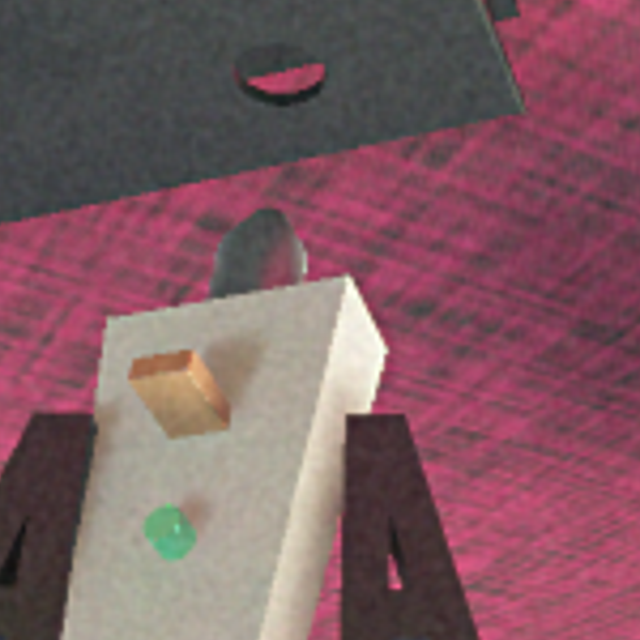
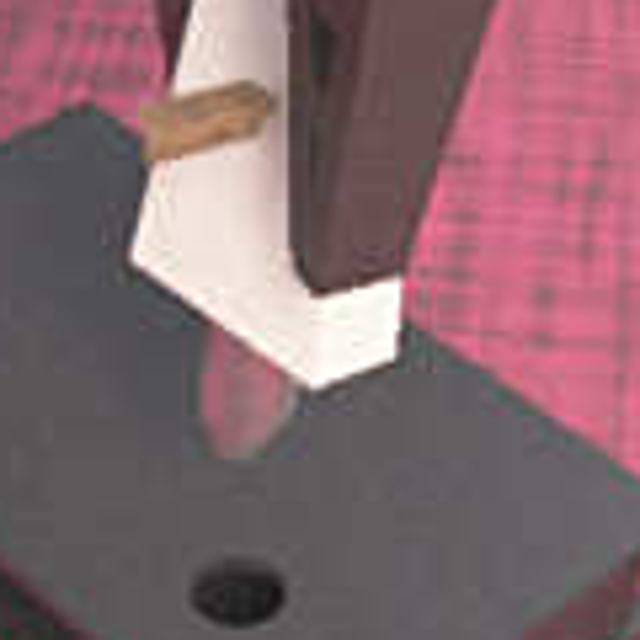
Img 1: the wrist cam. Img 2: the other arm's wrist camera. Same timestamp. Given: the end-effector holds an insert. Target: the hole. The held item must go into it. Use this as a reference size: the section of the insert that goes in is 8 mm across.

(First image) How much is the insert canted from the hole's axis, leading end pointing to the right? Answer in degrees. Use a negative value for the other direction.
5
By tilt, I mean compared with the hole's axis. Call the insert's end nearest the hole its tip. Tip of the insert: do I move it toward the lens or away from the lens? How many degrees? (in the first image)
Toward the lens, 10°
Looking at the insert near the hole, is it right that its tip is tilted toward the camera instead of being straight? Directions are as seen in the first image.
No
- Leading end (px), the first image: (269, 221)
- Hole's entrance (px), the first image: (279, 75)
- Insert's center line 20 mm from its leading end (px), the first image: (234, 392)
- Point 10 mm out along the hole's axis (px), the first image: (273, 155)
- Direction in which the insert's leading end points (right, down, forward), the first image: [0.08, -0.71, 0.70]
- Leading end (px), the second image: (236, 450)
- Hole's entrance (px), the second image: (238, 592)
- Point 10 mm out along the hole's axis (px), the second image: (238, 513)
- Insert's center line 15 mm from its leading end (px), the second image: (263, 292)
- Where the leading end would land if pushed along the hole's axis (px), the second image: (236, 593)
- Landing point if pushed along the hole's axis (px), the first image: (279, 76)
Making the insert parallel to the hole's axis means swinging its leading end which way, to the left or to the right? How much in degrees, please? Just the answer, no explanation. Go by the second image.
Right, 8 degrees
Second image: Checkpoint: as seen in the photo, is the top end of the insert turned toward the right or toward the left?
right
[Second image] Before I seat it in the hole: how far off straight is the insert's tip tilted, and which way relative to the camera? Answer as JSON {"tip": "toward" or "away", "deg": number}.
{"tip": "toward", "deg": 8}
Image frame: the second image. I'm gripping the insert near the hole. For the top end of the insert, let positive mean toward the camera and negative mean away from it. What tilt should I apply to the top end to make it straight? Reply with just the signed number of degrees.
8
